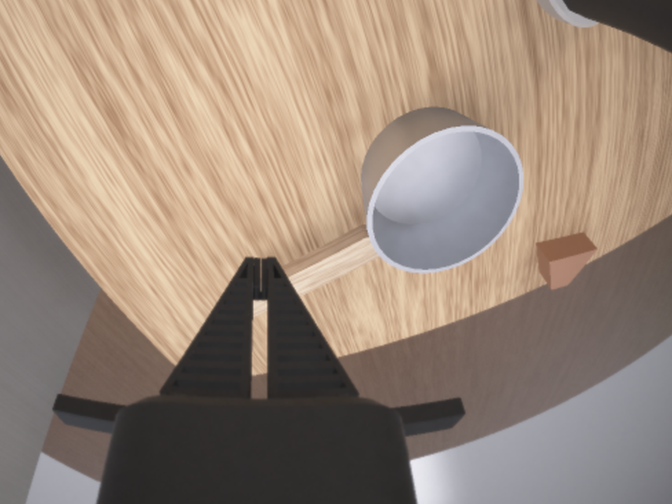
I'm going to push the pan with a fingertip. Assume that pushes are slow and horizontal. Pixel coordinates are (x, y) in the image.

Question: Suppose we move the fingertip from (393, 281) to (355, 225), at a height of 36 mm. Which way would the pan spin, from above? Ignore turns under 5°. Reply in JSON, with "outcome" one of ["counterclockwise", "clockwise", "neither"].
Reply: {"outcome": "clockwise"}

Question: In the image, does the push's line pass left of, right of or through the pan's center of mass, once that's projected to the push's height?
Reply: Left of it

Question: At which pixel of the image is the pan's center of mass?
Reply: (422, 191)

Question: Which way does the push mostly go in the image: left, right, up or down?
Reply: up
